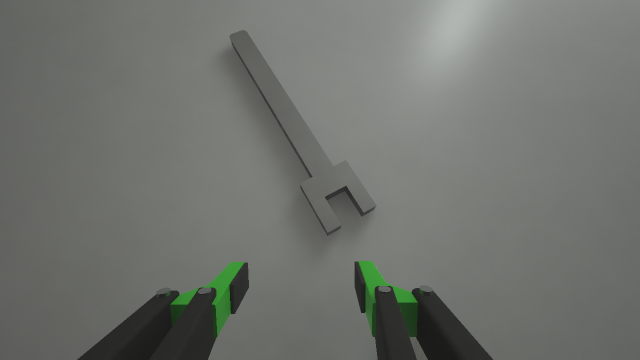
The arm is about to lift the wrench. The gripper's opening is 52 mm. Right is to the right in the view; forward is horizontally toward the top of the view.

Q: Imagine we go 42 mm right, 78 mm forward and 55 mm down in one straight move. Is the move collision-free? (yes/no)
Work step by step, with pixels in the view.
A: Path of the gripper's tip: [301, 274] to [361, 176]
Height above the table: 54 mm to -1 mm
After 76 mm, a finger hits the wrench at [311, 203].
Answer: no
